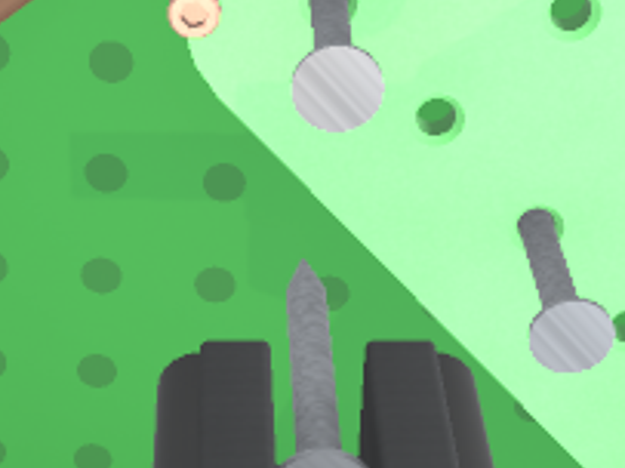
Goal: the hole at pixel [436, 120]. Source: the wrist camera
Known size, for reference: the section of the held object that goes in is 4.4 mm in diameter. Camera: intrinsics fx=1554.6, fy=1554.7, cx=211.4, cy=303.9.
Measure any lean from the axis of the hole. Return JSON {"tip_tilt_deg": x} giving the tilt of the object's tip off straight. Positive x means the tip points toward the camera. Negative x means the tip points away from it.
{"tip_tilt_deg": 4}
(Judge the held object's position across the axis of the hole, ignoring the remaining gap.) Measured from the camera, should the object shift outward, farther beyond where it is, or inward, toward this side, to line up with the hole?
Inward
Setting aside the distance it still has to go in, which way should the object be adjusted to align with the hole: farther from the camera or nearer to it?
Nearer
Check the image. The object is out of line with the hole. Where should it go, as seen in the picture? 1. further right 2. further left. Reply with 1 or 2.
1
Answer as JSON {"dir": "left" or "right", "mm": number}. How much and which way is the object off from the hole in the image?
{"dir": "left", "mm": 17.7}
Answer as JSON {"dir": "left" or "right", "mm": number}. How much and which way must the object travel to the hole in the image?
{"dir": "right", "mm": 17.7}
